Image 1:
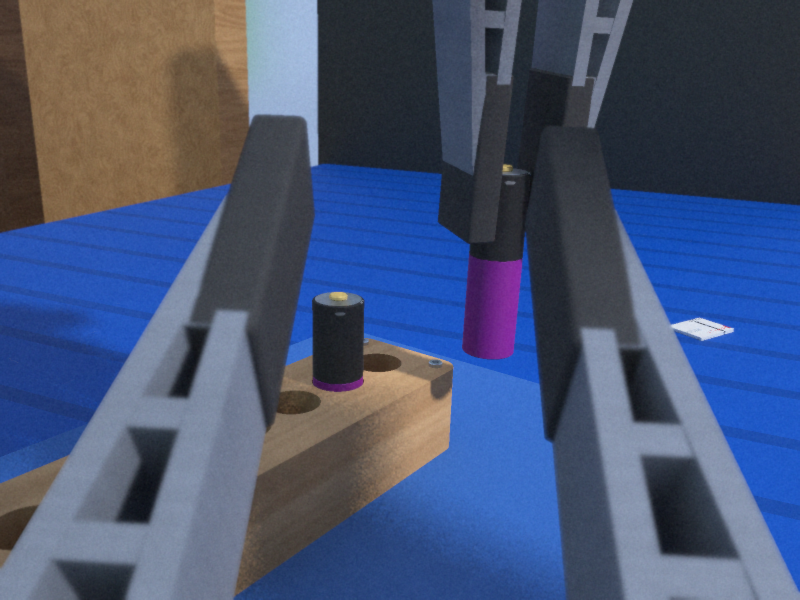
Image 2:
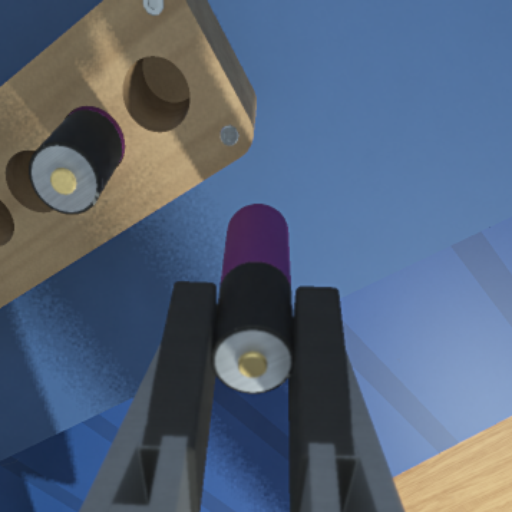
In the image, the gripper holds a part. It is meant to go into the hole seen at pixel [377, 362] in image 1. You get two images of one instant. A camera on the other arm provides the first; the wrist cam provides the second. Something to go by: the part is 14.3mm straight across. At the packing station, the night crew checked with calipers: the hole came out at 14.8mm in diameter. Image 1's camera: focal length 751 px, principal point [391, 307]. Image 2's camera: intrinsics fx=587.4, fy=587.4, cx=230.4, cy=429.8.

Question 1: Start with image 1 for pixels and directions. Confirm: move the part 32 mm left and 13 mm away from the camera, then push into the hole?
Yes. It's already straight, so go ahead.
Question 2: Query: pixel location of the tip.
[487, 350]
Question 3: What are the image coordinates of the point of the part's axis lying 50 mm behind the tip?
[503, 170]
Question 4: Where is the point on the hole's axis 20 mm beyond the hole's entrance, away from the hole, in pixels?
[378, 299]
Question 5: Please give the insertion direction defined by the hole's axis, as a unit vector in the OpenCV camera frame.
[-0.03, 0.95, 0.31]
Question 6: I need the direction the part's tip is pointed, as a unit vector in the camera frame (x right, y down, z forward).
[-0.04, 0.95, 0.31]
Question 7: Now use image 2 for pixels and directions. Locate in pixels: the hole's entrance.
[156, 95]
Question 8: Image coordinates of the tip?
[257, 233]
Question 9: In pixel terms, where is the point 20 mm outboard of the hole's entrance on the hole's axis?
[140, 122]
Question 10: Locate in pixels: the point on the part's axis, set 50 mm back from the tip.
[252, 362]
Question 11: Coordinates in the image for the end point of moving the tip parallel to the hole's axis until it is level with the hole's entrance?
[258, 214]
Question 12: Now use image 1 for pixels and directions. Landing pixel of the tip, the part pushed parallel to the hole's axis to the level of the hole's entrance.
[485, 386]
